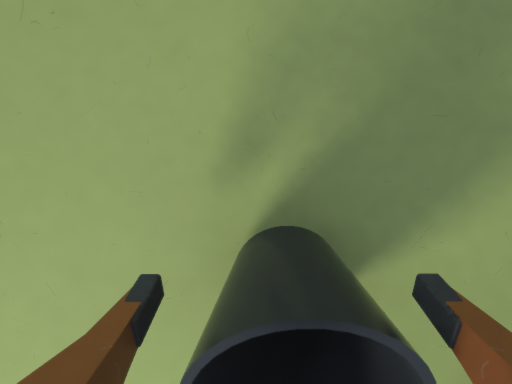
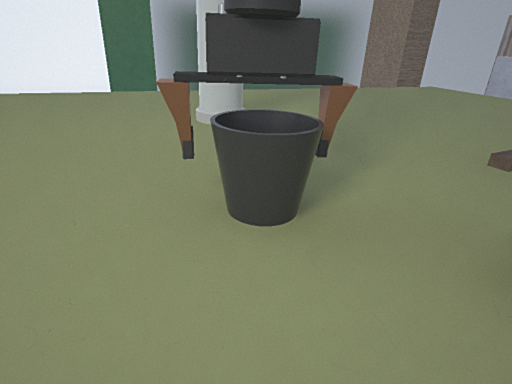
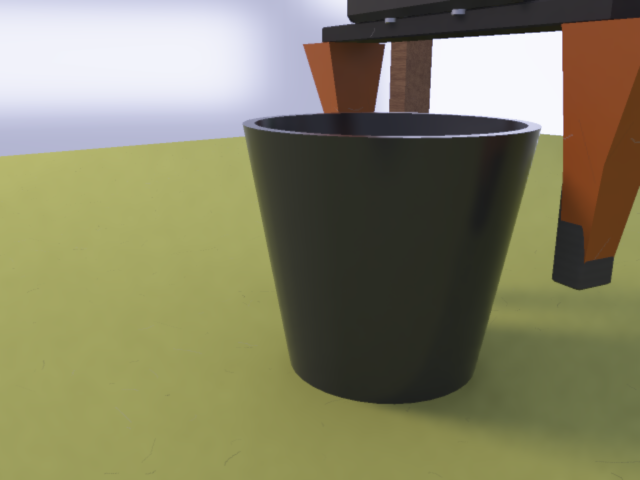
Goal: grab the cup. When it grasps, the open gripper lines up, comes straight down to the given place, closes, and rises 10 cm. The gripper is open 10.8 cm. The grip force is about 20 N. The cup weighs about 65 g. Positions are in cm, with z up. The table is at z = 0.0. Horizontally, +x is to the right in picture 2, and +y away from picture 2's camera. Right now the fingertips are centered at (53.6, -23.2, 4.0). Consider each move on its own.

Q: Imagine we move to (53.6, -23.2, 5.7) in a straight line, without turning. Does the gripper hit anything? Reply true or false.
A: false

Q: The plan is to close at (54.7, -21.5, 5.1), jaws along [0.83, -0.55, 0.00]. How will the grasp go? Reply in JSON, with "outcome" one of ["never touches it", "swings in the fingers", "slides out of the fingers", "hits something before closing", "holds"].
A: {"outcome": "slides out of the fingers"}

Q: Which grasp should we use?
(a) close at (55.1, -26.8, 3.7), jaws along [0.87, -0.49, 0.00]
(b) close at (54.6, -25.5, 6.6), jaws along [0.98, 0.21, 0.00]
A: (b)

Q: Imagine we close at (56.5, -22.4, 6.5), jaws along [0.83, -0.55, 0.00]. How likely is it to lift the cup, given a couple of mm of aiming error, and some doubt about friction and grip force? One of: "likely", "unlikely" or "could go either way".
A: unlikely

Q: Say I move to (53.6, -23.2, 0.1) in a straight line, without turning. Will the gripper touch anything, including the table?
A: Yes

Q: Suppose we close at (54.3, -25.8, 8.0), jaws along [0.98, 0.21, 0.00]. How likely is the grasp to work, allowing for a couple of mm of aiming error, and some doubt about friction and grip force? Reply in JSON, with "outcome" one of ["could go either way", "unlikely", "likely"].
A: {"outcome": "unlikely"}

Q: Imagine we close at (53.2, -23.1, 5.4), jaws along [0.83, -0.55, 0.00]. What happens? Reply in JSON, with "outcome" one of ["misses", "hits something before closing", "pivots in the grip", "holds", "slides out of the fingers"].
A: {"outcome": "hits something before closing"}

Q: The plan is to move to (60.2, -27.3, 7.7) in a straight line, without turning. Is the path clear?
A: No

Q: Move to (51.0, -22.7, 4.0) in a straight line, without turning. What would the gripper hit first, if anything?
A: The cup

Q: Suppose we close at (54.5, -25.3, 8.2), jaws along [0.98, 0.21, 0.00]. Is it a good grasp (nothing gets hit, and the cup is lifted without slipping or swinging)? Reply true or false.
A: false

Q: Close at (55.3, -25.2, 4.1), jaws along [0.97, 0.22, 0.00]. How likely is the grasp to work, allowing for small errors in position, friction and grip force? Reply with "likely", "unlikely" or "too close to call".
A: too close to call
